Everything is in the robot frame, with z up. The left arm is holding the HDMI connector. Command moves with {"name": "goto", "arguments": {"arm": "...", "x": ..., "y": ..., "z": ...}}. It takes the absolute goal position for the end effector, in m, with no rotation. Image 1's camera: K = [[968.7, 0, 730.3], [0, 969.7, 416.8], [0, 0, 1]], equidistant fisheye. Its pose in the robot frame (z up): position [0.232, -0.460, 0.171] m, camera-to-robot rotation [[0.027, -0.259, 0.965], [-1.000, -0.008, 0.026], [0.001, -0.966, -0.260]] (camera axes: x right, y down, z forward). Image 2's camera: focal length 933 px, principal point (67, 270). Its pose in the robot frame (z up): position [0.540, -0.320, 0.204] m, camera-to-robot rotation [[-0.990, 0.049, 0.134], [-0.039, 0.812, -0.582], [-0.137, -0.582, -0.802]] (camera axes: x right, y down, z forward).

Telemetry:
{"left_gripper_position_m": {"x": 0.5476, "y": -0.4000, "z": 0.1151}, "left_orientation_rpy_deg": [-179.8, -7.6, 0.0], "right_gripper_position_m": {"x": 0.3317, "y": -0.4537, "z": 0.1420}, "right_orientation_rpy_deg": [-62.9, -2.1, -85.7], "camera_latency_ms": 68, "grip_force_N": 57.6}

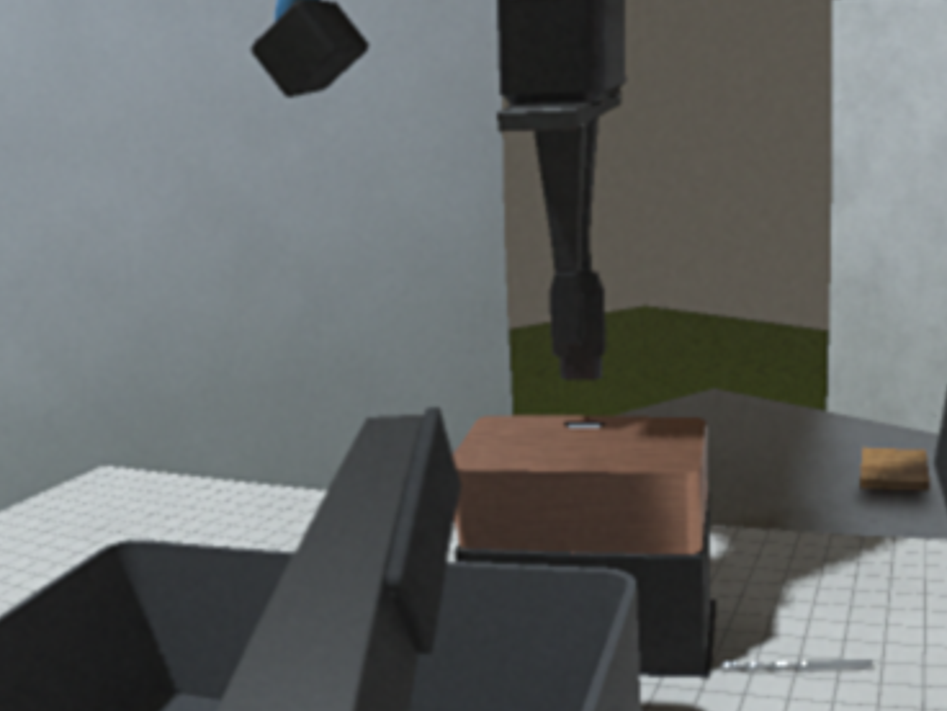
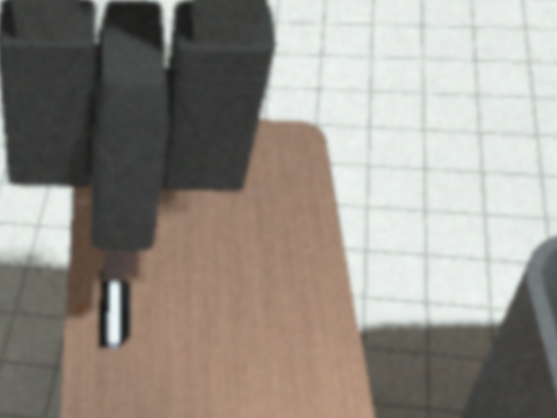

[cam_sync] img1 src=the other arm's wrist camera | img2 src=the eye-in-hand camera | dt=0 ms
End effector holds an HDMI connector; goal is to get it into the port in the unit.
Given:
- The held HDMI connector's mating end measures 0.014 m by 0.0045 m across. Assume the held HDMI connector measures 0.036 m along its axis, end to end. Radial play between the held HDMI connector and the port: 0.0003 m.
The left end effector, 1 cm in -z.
{"name": "goto", "arguments": {"arm": "left", "x": 0.5476, "y": -0.4000, "z": 0.1051}}
